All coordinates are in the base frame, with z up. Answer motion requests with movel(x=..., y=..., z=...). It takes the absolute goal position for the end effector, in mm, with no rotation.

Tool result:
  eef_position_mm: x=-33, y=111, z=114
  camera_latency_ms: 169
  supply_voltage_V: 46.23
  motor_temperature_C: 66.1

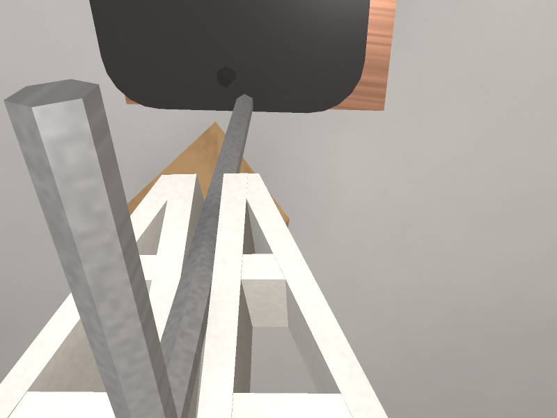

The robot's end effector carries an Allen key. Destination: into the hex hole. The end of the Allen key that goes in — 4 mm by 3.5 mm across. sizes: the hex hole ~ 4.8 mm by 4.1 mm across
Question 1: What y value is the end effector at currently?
111
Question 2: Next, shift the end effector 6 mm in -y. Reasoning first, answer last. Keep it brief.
Now at x=-33, y=111, z=114
Move by x=0, y=-6, z=0
x: -33 + 0 = -33
y: 111 - 6 = 105
z: 114 + 0 = 114
Answer: movel(x=-33, y=105, z=114)
